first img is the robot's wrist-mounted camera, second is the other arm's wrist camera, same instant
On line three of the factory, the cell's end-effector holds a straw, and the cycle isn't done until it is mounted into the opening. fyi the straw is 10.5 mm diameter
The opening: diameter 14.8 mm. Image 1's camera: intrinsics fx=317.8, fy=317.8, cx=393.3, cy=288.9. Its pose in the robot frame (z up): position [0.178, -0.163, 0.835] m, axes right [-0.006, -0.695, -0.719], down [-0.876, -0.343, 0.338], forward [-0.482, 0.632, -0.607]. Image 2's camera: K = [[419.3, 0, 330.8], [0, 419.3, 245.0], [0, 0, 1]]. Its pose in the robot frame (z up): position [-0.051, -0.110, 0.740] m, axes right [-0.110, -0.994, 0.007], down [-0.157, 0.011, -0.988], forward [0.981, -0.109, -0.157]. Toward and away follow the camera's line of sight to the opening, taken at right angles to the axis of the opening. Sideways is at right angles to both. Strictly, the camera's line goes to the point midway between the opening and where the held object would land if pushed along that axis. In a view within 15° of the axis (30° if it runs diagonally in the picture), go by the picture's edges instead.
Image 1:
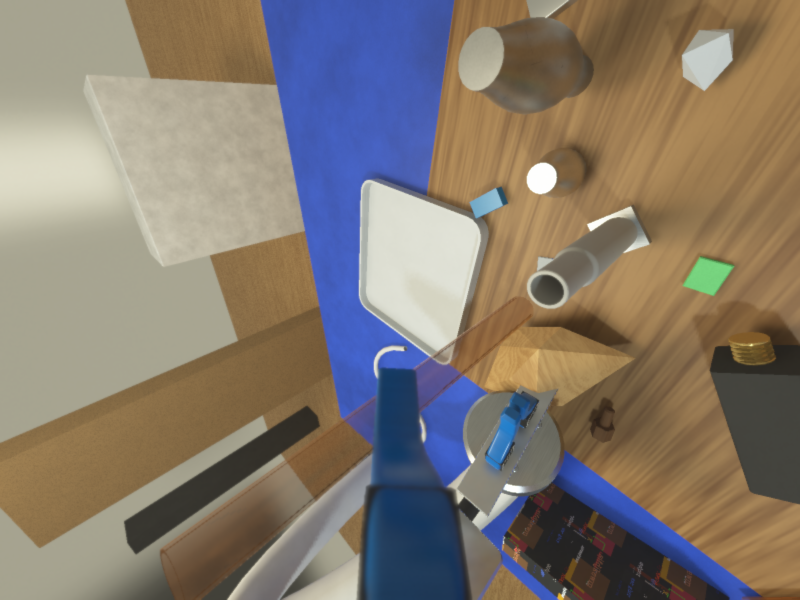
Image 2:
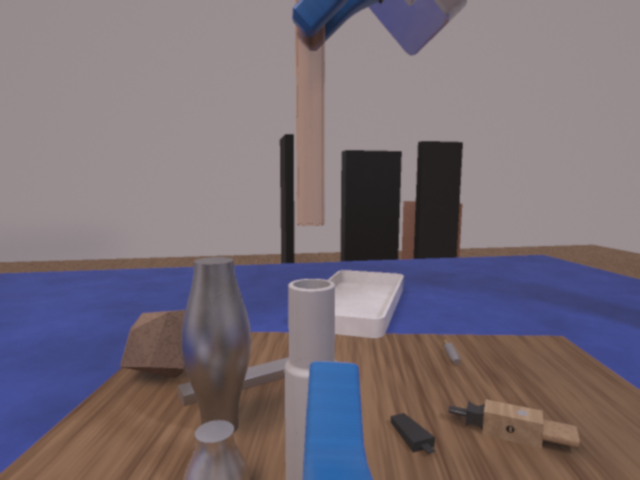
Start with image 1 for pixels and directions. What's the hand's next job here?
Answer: It's lined up and straight, so push it straight in.
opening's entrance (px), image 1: (546, 290)
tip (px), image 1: (520, 308)
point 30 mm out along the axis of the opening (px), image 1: (513, 316)
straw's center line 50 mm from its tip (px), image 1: (443, 368)
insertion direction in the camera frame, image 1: [0.72, -0.34, 0.61]
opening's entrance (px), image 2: (311, 284)
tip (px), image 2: (310, 224)
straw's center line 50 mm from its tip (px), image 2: (310, 88)
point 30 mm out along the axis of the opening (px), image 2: (311, 207)
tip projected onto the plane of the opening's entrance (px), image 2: (310, 283)
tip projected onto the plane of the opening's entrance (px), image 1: (545, 288)
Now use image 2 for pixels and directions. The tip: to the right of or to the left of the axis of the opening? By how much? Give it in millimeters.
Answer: left, 0.5 mm
